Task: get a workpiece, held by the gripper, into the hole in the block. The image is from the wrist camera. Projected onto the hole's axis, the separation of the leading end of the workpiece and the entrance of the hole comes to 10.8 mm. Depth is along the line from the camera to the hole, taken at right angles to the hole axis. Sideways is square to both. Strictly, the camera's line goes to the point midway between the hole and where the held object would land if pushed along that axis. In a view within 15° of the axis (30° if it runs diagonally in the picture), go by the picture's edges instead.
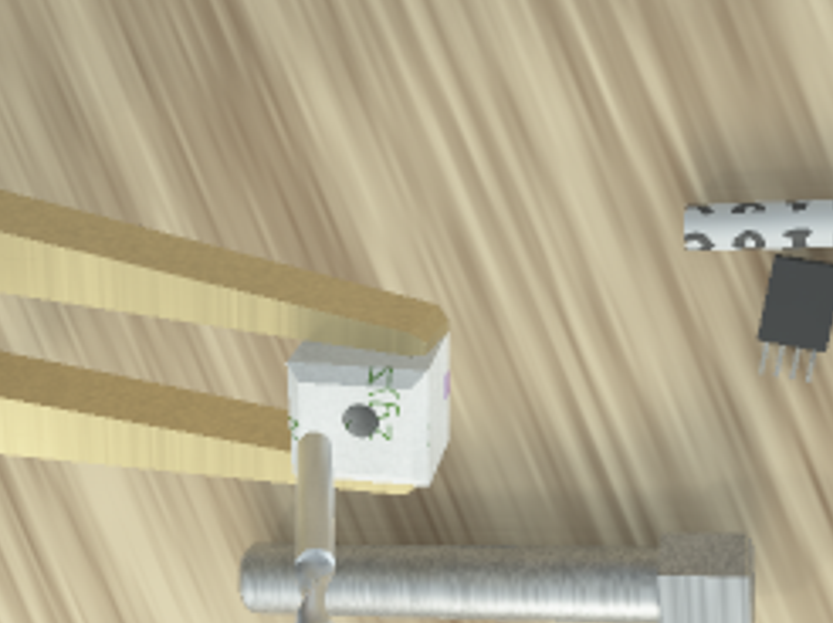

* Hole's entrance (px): (360, 420)
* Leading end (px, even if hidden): (314, 445)
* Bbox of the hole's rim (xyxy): [342, 403, 378, 437]
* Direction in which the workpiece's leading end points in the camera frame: [0.02, -0.45, 0.89]
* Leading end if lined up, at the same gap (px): (339, 457)
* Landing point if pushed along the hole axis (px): (336, 409)
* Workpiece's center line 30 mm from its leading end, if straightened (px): (238, 569)
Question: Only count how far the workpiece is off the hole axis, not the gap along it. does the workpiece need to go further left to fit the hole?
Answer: no
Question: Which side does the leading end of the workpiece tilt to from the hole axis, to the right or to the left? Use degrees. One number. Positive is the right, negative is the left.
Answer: -15
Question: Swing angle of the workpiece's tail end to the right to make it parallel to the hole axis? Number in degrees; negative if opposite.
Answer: -15
